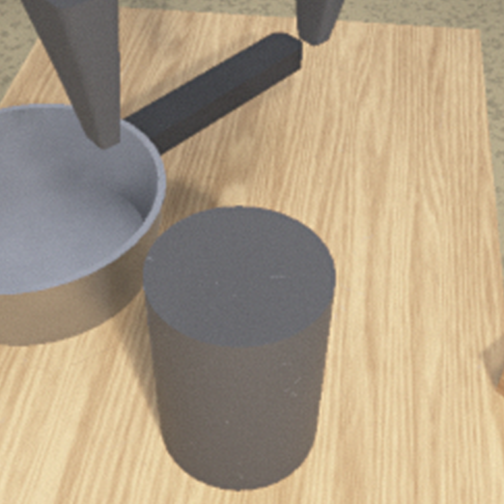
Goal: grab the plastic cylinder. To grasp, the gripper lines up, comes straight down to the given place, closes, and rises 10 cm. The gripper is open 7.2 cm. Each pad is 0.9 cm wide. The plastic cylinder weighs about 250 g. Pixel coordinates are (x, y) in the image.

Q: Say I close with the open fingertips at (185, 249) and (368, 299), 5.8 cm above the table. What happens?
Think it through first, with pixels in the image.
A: Way in: clear.
The fingers overlap it by 3.0 cm from their tips.
They meet a corner or a slope.
That's too steep for friction to hold.
Answer: It slips out as the fingers close.
